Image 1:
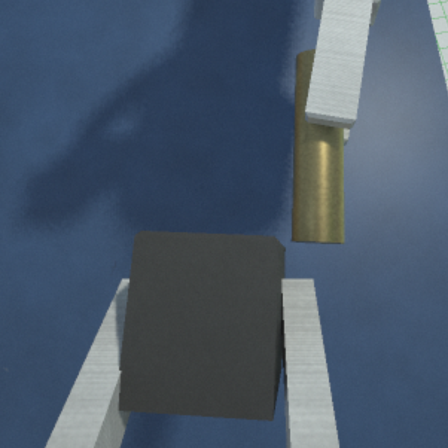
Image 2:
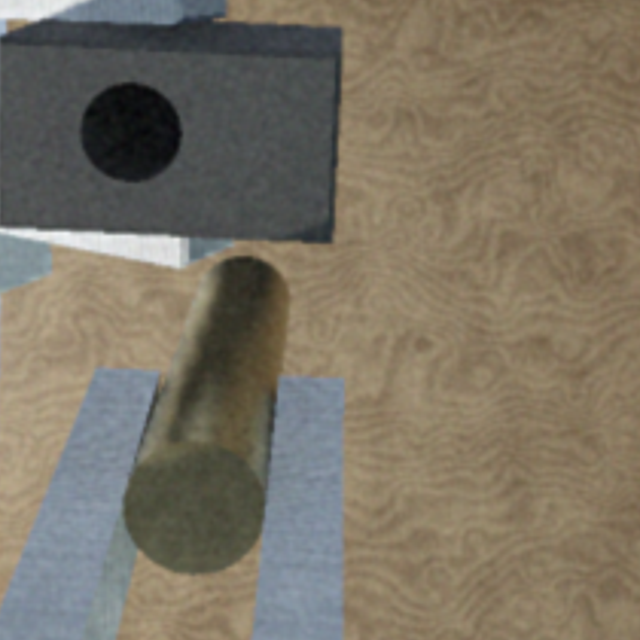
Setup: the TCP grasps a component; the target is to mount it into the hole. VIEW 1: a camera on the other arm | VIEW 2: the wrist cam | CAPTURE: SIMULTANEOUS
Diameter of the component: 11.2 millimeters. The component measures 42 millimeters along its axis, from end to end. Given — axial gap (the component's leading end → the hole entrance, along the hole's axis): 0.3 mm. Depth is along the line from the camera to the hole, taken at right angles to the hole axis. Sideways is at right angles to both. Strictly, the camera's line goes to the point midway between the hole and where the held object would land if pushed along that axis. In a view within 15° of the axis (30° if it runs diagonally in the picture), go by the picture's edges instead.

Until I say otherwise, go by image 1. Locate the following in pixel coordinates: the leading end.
(317, 242)

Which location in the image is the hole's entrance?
(215, 237)

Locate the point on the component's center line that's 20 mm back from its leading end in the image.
(318, 150)

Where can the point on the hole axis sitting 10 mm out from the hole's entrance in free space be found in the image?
(219, 184)

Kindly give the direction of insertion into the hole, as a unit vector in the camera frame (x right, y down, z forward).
[-0.04, 0.95, -0.30]

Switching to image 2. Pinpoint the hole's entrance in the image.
(131, 132)

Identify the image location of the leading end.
(243, 301)

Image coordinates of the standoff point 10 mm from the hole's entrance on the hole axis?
(112, 153)

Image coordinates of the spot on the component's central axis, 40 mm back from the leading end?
(198, 492)

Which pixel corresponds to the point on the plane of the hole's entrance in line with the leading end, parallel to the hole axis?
(243, 300)

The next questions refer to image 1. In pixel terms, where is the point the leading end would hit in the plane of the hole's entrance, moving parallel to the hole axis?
(317, 244)

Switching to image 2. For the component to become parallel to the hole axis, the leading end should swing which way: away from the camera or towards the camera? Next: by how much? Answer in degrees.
0°

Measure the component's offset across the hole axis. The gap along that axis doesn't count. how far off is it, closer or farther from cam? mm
farther, 13 mm

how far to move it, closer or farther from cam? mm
closer, 13 mm
